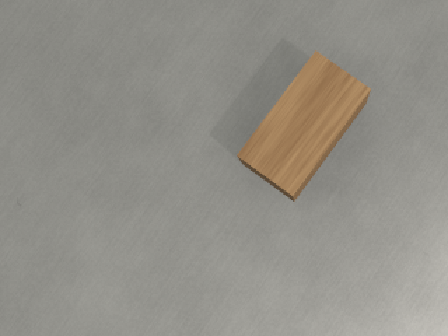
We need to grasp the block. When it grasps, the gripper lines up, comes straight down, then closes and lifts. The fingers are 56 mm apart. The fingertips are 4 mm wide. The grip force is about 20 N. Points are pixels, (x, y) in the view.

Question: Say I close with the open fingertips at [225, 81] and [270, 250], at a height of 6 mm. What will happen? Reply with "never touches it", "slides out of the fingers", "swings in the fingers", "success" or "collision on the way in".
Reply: slides out of the fingers
